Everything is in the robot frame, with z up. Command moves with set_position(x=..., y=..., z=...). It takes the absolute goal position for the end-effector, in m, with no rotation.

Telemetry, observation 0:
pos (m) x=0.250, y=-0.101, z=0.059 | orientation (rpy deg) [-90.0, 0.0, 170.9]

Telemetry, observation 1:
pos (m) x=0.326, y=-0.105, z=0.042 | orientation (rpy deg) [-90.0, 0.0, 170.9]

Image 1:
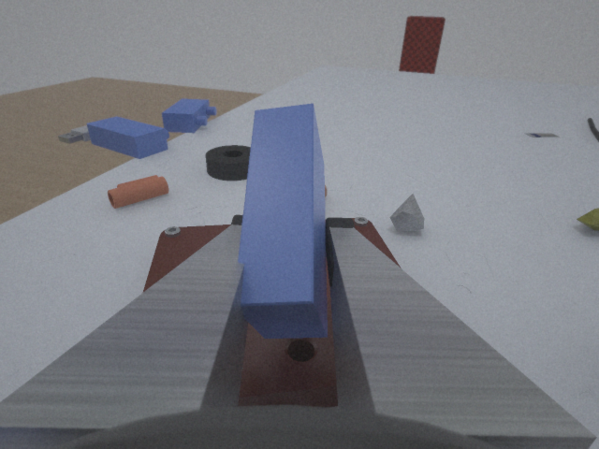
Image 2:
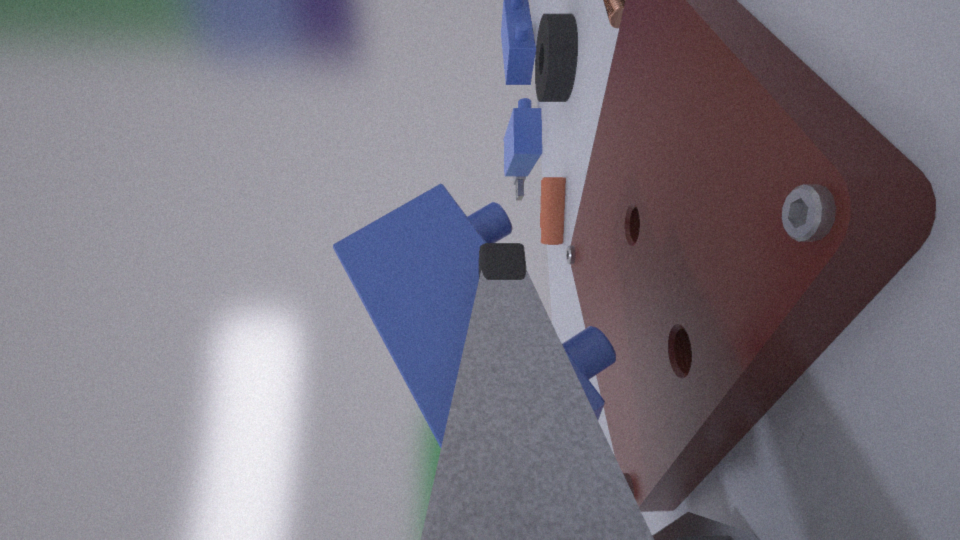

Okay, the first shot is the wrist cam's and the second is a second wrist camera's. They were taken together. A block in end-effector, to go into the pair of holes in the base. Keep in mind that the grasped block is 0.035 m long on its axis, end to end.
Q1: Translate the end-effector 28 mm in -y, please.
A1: set_position(x=0.326, y=-0.133, z=0.042)
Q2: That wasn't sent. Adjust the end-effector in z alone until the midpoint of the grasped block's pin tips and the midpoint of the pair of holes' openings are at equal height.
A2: set_position(x=0.326, y=-0.105, z=0.020)
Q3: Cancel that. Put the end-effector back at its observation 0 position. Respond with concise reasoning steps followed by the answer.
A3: Now at x=0.326, y=-0.105, z=0.042
Move by x=-0.076, y=0.004, z=0.017
x: 0.326 - 0.076 = 0.250
y: -0.105 + 0.004 = -0.101
z: 0.042 + 0.017 = 0.059
=> set_position(x=0.250, y=-0.101, z=0.059)
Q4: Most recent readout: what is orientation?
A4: [-90.0, 0.0, 170.9]
